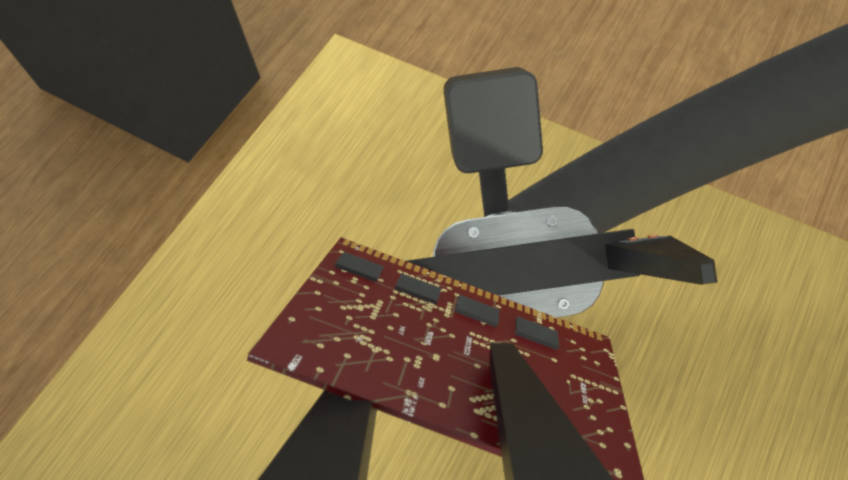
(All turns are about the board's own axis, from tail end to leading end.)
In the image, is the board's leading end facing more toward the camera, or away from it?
Away
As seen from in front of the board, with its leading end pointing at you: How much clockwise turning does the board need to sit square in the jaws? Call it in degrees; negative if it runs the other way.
19
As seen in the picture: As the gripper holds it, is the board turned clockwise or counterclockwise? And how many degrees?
Clockwise, 19 deg
